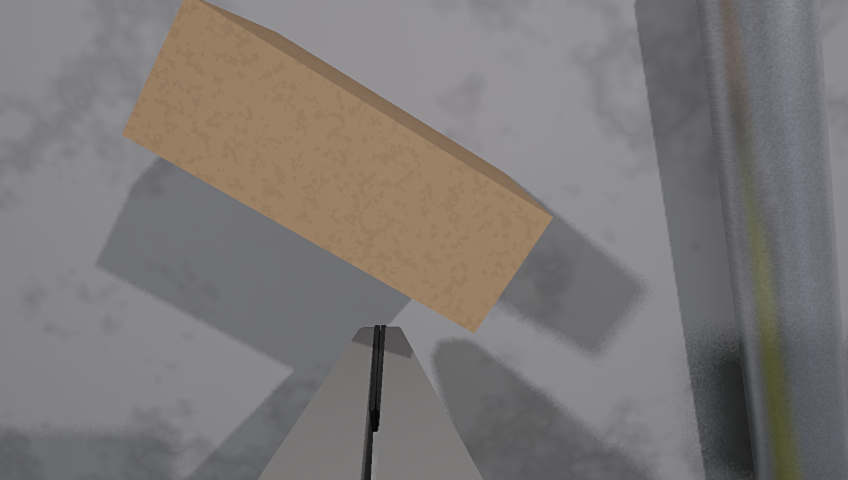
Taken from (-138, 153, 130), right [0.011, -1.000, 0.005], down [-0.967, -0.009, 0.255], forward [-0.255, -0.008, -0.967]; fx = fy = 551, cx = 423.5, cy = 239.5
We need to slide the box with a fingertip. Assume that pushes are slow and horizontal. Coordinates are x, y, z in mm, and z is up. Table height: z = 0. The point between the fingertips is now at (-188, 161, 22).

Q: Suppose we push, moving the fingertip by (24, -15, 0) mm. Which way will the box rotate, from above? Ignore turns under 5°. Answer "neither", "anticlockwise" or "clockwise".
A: anticlockwise

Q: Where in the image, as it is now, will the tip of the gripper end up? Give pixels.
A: (456, 229)

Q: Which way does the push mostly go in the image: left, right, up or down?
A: up

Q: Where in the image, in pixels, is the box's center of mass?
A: (359, 158)

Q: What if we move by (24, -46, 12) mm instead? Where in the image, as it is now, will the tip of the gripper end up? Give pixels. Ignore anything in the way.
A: (629, 243)

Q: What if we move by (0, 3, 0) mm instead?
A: (366, 336)

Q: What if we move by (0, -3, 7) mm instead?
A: (395, 351)

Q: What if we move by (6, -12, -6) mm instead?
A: (437, 300)

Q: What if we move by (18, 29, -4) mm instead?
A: (245, 247)
